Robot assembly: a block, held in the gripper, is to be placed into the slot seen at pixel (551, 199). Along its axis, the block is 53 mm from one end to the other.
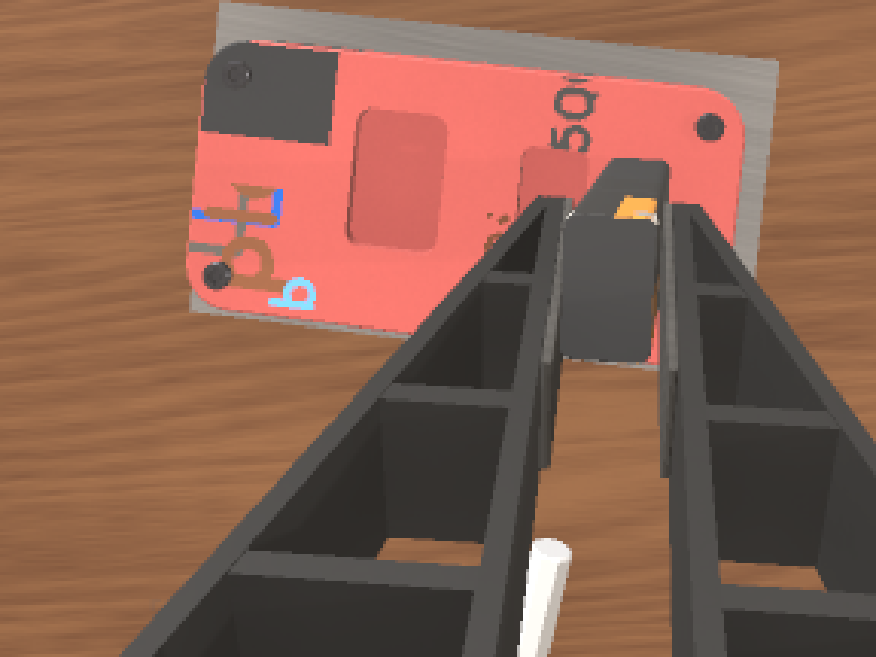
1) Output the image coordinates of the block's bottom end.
[637, 206]
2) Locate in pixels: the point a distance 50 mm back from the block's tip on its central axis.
[609, 281]
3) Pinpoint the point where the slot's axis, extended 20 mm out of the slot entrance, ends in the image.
[536, 220]
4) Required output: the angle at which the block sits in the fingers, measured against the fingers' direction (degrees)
22 degrees
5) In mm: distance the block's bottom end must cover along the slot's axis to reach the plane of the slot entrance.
Unclear from nearly end-on: probably 0 to 6 mm. A look from the side would settle it.
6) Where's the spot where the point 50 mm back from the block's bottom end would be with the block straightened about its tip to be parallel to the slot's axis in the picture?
[631, 278]
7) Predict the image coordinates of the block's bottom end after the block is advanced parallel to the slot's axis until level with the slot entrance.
[637, 205]
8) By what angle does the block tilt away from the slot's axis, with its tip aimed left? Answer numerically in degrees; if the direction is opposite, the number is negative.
-2
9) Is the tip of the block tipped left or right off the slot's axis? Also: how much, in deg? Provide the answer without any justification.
right, 2 degrees
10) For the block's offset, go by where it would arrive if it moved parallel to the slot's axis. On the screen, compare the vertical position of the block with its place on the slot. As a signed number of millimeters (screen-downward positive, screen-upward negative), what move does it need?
-1 mm
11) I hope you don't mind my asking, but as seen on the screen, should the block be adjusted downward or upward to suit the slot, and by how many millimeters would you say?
Upward, 1 mm
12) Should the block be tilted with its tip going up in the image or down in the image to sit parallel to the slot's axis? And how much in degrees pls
0 degrees
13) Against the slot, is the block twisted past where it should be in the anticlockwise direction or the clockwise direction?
anticlockwise
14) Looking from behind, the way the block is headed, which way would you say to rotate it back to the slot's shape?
Clockwise.
